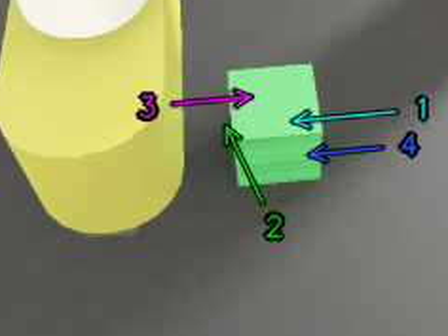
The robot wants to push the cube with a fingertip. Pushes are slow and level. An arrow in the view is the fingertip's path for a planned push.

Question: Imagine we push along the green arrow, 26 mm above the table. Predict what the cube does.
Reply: It slides, and turns clockwise by about 45° (seen from above).
